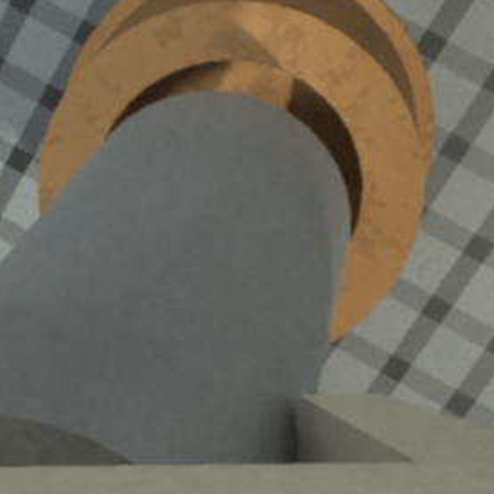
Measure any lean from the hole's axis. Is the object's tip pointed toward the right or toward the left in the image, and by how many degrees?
Toward the right, 3°
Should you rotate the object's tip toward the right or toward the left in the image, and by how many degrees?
Toward the left, 3°
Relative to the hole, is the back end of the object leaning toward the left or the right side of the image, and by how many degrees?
Toward the left side, 3 degrees
